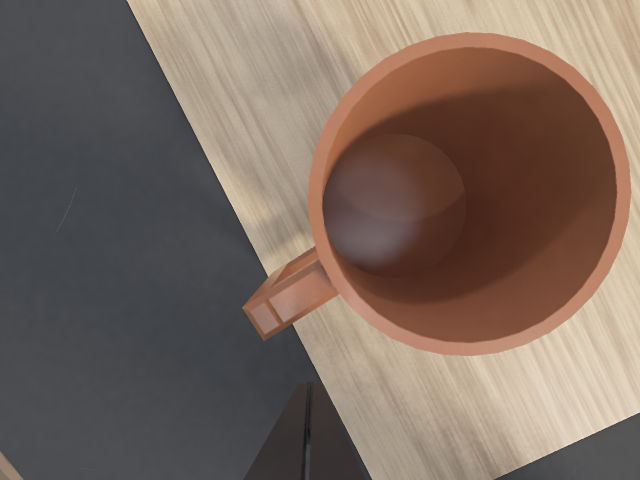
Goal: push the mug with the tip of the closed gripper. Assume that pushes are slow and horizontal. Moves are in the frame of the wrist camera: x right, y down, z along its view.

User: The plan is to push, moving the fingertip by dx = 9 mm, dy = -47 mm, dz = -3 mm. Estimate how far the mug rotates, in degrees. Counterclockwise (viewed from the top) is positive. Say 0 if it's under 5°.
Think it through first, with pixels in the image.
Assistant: The push goes from (310, 389) to (340, 244).
In the image, it goes mostly up.
The center of mass is at (400, 212). Projected to the push's height, it's at (423, 212).
The push's line passes left of the center of mass.
Pushing up, left of the center of mass, turns it clockwise.
Answer: -14

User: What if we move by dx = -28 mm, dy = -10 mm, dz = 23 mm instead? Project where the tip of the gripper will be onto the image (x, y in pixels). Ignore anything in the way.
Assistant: (238, 339)

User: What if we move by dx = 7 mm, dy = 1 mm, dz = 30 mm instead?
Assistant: (330, 361)

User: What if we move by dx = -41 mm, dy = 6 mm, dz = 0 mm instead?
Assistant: (185, 408)

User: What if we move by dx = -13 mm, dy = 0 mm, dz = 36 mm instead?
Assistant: (282, 355)

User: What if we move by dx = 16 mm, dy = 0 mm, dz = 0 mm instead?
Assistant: (358, 389)

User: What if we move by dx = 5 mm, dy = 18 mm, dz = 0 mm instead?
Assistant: (327, 445)

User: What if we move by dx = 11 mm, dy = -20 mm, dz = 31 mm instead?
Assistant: (338, 310)

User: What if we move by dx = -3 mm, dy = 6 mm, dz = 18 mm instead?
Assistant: (304, 387)
